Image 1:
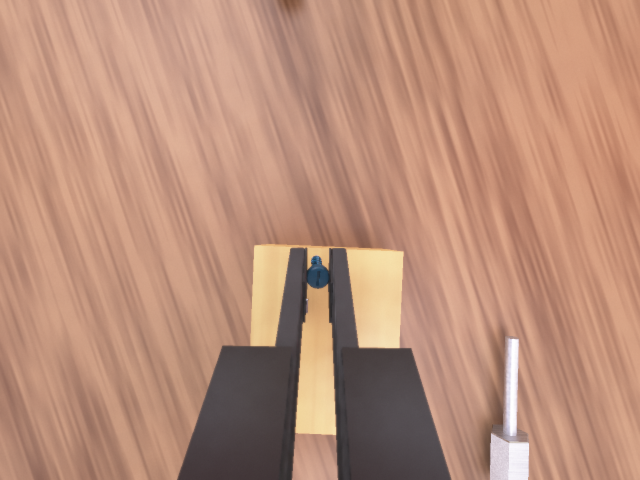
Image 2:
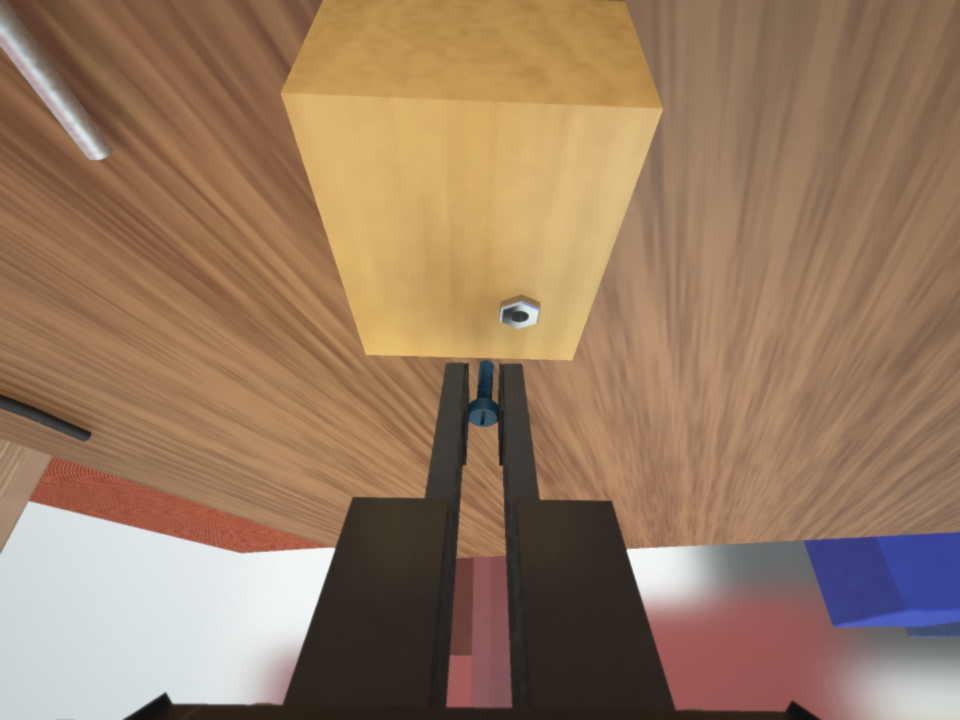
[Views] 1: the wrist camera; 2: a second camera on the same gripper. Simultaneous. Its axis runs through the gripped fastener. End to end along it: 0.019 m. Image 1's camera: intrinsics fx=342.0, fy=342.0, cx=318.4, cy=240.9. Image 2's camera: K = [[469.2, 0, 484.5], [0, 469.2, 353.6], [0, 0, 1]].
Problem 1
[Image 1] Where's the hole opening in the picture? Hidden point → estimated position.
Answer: (295, 306)
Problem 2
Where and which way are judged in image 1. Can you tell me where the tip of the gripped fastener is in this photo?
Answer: (316, 260)
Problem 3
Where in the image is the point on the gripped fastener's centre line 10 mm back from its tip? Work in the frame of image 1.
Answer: (317, 269)
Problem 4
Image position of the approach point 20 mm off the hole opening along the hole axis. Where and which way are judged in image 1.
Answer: (291, 318)
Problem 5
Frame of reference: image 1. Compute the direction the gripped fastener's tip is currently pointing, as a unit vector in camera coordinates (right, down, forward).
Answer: [-0.04, -0.26, 0.96]
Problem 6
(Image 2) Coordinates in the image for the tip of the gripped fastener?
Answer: (486, 365)
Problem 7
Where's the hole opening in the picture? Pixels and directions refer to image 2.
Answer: (519, 316)
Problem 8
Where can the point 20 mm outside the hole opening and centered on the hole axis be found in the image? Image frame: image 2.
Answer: (522, 389)
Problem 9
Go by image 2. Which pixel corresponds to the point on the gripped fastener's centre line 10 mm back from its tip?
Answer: (484, 392)
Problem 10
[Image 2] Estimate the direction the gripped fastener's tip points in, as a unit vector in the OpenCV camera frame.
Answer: [0.05, -0.67, 0.74]
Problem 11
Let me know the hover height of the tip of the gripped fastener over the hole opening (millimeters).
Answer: 2.7
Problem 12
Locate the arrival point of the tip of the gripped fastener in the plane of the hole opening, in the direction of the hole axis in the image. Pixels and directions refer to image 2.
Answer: (486, 356)
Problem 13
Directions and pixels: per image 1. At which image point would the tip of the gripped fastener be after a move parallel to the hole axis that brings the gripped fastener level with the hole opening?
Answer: (316, 259)
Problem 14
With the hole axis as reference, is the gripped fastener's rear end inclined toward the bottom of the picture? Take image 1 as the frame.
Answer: yes
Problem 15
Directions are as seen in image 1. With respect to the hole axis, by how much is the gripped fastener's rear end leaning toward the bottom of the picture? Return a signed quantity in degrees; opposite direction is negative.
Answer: 15
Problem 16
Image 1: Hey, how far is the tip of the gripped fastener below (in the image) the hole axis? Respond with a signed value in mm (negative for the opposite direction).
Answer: -17.9
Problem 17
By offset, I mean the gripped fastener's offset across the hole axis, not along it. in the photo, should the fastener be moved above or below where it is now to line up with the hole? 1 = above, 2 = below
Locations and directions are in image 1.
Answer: 2
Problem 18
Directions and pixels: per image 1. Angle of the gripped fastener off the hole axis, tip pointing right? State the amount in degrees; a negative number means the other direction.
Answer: -2
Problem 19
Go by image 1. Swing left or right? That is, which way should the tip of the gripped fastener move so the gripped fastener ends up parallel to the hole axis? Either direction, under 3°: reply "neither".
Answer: neither
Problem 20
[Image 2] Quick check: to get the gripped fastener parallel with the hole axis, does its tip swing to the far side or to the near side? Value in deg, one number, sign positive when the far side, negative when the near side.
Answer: -15
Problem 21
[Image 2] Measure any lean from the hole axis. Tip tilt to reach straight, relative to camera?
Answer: 15° toward the camera.
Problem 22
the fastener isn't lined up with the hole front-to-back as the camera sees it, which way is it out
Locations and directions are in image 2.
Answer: back, away from the camera
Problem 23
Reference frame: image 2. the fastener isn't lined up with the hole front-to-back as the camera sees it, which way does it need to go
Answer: forward, toward the camera
